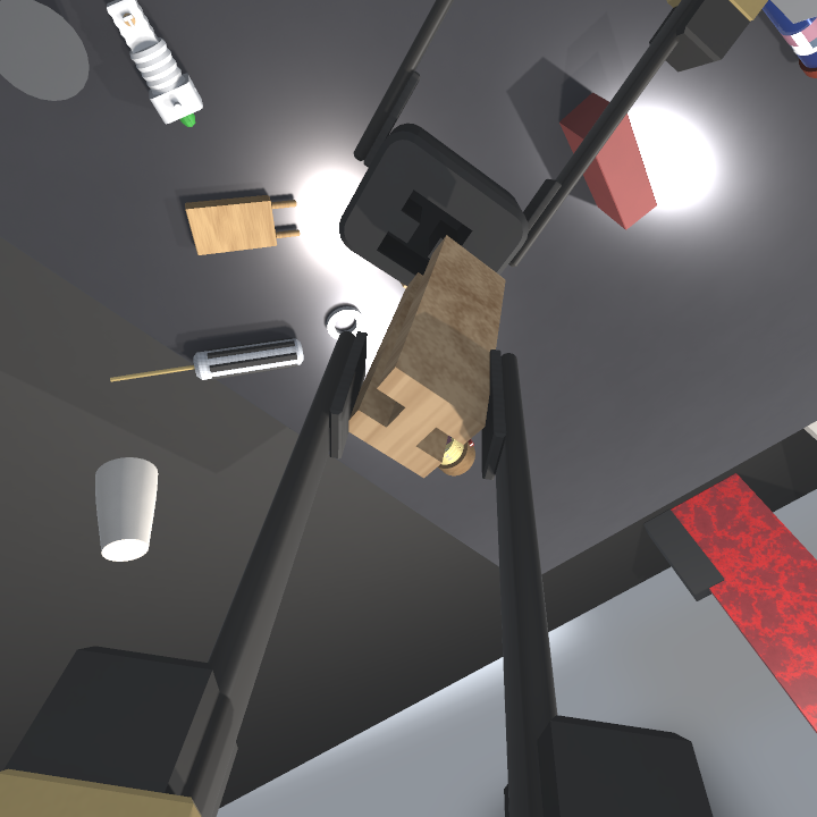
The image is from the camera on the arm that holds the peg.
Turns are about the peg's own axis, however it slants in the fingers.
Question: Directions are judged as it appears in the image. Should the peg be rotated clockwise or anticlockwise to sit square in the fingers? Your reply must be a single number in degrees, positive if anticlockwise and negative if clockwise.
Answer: 28

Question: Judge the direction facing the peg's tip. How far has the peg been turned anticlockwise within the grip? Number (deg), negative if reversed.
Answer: 28

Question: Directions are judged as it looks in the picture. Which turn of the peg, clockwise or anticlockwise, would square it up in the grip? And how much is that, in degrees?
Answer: anticlockwise, 28°

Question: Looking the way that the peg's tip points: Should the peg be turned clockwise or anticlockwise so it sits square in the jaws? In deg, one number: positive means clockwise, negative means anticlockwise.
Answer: -28
